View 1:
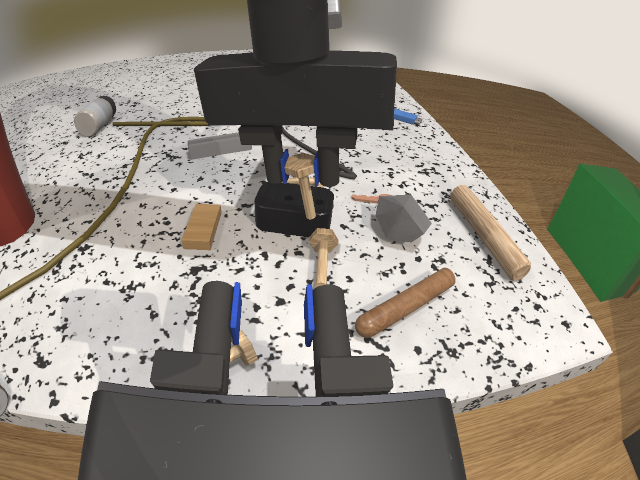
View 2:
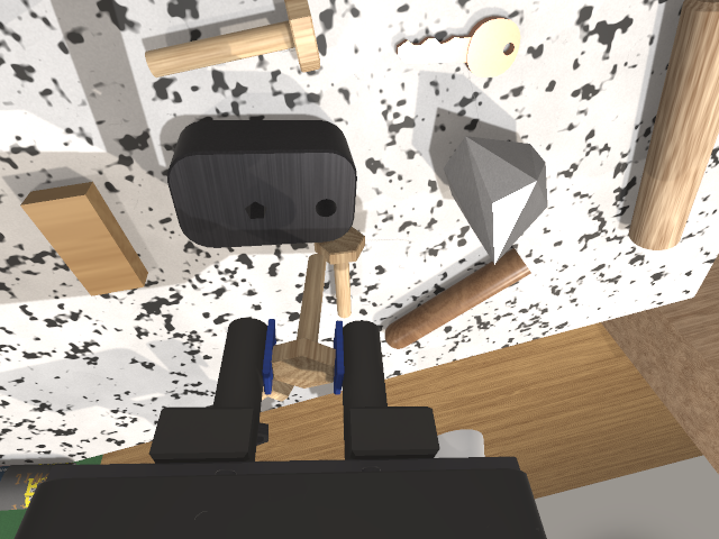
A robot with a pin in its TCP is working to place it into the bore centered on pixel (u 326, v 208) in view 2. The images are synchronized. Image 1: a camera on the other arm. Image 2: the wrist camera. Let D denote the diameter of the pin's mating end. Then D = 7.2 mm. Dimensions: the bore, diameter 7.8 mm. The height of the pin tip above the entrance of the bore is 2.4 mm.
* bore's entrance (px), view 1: (319, 202)
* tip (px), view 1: (311, 216)
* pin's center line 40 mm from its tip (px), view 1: (302, 172)
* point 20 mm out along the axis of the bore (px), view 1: (321, 180)
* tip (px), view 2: (317, 260)
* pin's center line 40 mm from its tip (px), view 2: (306, 348)
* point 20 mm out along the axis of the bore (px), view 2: (332, 242)
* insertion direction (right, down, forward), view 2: [-0.17, -0.67, 0.72]
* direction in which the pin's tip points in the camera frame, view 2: [0.02, -0.74, 0.67]
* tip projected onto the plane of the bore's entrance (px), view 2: (316, 256)
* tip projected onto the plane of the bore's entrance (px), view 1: (310, 218)
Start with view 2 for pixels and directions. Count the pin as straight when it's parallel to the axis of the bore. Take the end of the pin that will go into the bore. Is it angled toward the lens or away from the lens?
Toward the lens
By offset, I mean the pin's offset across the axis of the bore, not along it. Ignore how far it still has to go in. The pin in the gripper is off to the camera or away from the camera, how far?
Away from the camera, 22 mm.
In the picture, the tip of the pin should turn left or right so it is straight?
left
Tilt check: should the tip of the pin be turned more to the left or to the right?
left
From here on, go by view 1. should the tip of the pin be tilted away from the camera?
no
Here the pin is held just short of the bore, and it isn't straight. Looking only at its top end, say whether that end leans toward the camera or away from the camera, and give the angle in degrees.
Toward the camera, 5°
